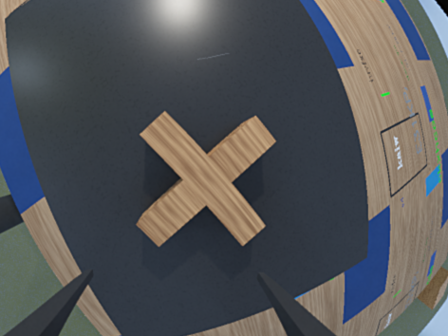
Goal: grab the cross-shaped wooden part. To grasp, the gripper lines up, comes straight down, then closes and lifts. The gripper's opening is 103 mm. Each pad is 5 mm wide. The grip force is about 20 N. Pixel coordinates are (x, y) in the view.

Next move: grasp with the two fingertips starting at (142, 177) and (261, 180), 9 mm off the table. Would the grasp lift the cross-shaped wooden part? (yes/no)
yes
